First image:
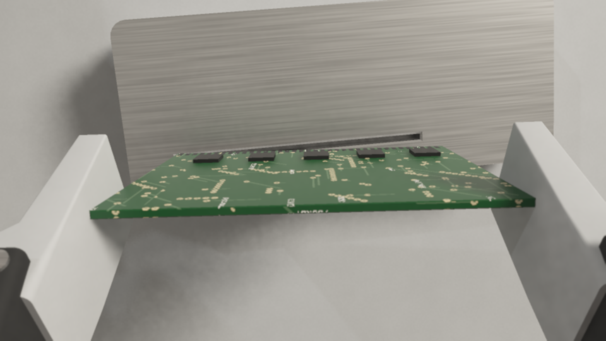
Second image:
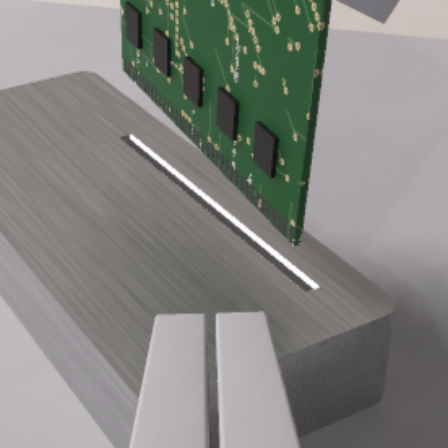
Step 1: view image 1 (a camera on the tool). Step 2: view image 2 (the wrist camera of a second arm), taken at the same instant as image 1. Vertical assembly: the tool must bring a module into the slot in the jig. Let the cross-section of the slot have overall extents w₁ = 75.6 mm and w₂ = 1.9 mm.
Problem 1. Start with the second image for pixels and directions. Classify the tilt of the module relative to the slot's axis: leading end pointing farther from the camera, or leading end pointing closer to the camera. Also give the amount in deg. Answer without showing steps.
farther, 4°
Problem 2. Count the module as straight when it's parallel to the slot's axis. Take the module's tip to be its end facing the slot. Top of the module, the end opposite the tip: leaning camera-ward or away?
Camera-ward
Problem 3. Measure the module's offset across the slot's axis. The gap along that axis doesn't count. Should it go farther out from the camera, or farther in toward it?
Farther in toward the camera, 2 mm.
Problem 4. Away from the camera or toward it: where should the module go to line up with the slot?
Toward it
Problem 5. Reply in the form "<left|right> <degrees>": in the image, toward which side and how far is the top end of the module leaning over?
right 3
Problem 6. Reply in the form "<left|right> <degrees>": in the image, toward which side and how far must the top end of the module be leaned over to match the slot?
left 3
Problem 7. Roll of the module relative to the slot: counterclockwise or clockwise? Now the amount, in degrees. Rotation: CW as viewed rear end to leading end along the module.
clockwise, 3°
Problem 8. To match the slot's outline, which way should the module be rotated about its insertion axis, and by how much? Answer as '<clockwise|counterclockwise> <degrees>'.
counterclockwise 3
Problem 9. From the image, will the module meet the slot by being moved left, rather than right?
No
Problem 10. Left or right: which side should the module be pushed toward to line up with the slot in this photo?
right
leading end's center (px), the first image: (309, 152)
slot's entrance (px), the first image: (300, 147)
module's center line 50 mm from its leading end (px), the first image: (310, 191)
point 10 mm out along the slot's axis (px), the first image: (302, 152)
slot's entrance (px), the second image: (206, 202)
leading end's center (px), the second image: (201, 147)
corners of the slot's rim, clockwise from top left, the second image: (124, 139), (132, 137), (310, 282), (302, 285)
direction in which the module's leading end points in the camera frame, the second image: [-0.03, 0.71, 0.70]
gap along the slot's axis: 12 mm
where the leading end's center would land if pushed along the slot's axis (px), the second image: (202, 199)
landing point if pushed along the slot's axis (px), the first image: (306, 147)
